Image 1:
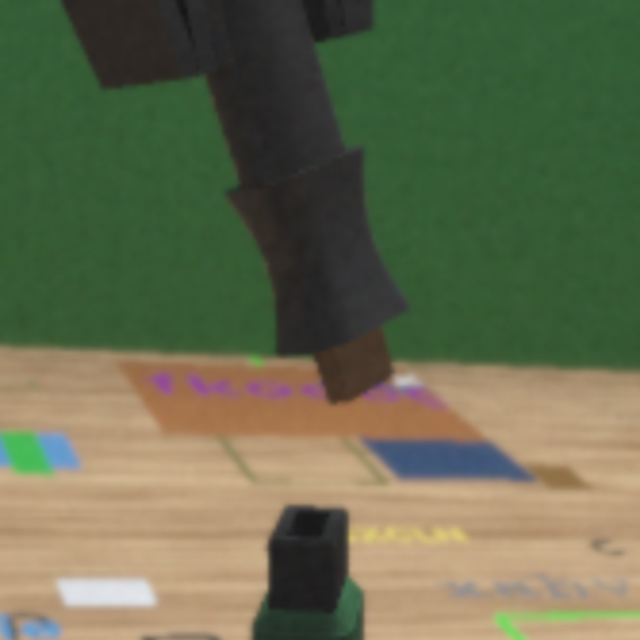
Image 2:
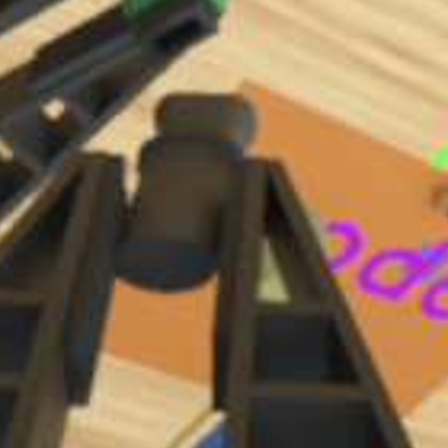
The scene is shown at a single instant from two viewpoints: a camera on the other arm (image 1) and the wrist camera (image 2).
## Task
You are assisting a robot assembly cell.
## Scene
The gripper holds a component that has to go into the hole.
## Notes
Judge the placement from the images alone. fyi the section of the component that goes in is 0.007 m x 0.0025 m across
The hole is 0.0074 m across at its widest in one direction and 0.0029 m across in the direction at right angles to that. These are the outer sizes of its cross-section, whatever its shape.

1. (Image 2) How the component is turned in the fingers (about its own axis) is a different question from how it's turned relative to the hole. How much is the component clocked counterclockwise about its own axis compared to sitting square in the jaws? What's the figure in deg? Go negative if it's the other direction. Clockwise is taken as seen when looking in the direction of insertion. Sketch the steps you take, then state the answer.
Across its tip, its midline runs from (182, 105) to (236, 107)
Square in the fingers, that would run from (182, 105) to (236, 108)
So it's rolled about 1° counterclockwise
Answer: 1
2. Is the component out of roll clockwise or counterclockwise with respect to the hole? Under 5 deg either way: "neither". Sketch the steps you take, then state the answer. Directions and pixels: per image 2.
Across its tip, its midline runs from (182, 105) to (236, 107)
Matched to the hole, that would run from (187, 119) to (232, 94)
So it's rolled about 32° clockwise
Answer: Clockwise
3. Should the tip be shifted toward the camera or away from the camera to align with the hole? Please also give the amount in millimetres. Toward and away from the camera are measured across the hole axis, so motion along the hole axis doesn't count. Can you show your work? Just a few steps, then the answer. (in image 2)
Image 2: tip at (209, 106), hole at (176, 36)
Image 1: tip at (362, 389), hole at (308, 522)
Let g be the gap along the axis, d the offset away from image 2's camera, and s the offset to the right in image 2
s ≈ 3.5 mm
In image 2 it looks 9.2 mm out along the axis: 0.58 g + 0.82 d - 0.01 s = 9.2
In image 1 it looks 11.2 mm out along the axis: 0.95 g - 0.19 d + 0.25 s = 11.2
Solving: g = 11.5 mm, d = 3.1 mm
Answer: Toward, 3.1 mm
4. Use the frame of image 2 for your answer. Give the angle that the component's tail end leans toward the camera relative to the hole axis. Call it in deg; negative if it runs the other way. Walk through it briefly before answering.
Tip at (209, 106)
30 mm back along its center line: (179, 211)
If it were straight, that would be at (224, 269)
The difference has a component of 52.3 px toward the camera
At about 6.54 px/mm, that's 52.3 / 6.54 = 8.0 mm
Its tail end leans asin(8.0 / 30) = 15° that way, so its tip points away from the camera
Answer: 15
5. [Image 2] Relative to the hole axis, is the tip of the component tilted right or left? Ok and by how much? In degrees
Right, 9 deg
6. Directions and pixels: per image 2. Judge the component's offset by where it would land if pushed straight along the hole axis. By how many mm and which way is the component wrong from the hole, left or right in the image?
3.5 mm right
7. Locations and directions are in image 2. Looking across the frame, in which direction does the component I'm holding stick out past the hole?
To the right.
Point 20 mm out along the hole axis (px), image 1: (307, 289)
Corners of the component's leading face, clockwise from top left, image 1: (327, 405), (375, 377), (397, 374), (349, 403)
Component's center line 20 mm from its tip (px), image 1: (289, 152)
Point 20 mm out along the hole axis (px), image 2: (183, 131)
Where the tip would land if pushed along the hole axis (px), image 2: (205, 54)
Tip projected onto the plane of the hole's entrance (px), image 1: (361, 519)
